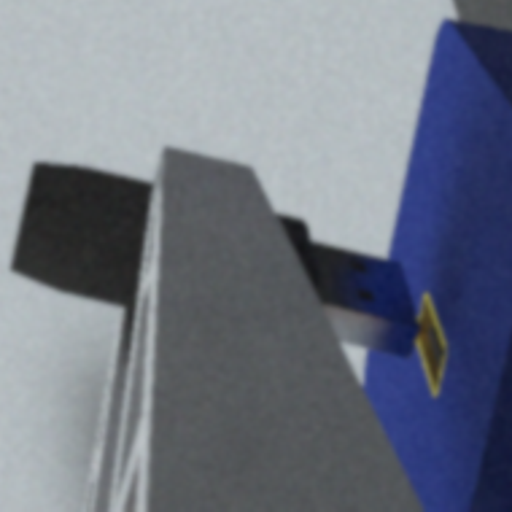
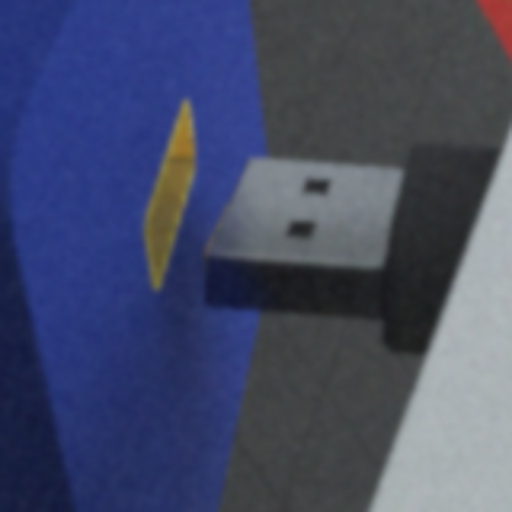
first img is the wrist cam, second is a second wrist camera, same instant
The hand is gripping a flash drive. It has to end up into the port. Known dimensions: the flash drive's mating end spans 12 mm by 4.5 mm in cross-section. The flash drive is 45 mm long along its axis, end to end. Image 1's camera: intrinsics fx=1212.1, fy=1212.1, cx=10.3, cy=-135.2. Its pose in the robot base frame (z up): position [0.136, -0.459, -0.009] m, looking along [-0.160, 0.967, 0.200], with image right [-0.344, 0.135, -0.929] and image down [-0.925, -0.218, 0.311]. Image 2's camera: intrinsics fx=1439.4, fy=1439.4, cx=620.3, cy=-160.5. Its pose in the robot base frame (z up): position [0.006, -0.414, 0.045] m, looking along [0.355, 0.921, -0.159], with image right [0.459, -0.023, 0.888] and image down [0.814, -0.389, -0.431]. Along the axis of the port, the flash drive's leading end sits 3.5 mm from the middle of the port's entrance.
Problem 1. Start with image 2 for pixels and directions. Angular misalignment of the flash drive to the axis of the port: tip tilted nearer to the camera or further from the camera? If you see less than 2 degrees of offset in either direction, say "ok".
ok

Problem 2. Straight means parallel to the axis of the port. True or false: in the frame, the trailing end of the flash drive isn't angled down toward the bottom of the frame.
False

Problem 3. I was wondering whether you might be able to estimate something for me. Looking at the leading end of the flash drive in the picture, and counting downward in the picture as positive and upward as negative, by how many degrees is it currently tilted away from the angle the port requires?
-6°

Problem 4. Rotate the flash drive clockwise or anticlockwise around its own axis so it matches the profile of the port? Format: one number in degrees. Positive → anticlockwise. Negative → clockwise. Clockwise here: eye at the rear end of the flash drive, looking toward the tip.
+8

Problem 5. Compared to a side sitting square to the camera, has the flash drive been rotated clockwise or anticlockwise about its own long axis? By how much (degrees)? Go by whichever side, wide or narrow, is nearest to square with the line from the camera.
anticlockwise, 35 degrees

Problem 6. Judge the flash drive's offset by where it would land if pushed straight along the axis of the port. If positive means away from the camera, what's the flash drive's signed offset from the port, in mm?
+2.1 mm

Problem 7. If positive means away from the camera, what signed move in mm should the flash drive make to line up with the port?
-2.1 mm
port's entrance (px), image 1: (430, 342)
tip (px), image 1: (405, 309)
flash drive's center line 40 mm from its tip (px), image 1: (63, 224)
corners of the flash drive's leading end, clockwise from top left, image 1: (401, 261), (422, 327), (410, 360), (390, 292)
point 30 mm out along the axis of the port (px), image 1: (169, 284)
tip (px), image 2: (227, 228)
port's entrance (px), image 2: (171, 190)
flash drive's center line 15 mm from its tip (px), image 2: (440, 244)
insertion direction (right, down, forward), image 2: [-1.00, 0.01, -0.07]
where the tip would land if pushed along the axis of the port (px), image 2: (177, 230)
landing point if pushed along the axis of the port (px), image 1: (437, 316)
